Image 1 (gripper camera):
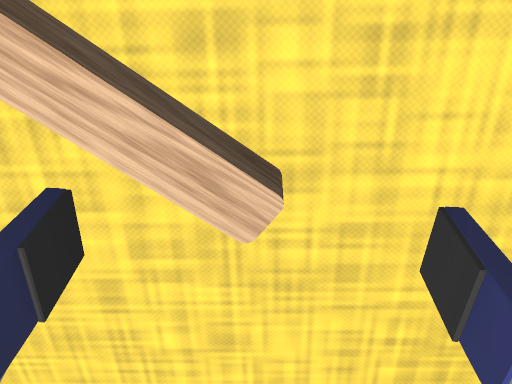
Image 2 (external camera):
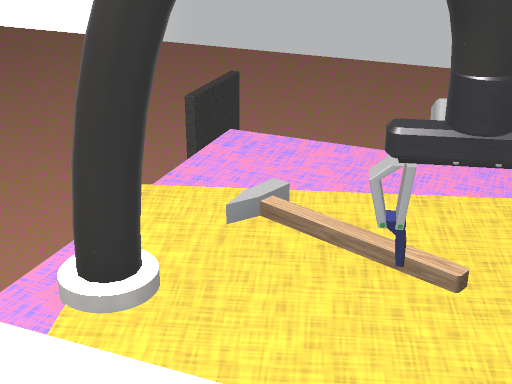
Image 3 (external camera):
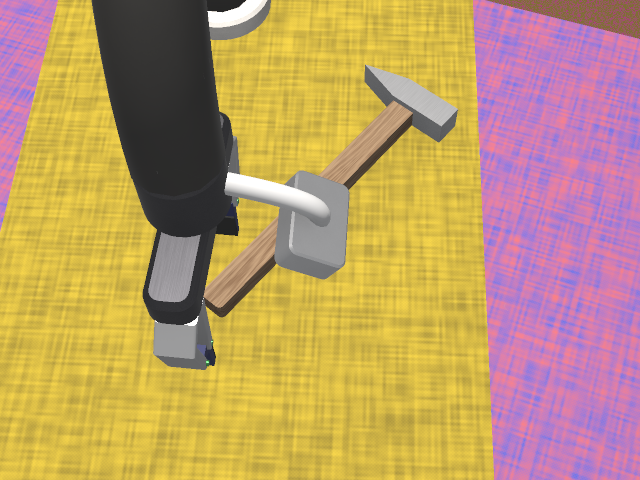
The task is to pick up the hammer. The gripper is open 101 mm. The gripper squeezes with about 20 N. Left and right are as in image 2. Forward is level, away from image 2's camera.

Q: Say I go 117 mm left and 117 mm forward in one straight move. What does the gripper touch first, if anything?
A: Nothing
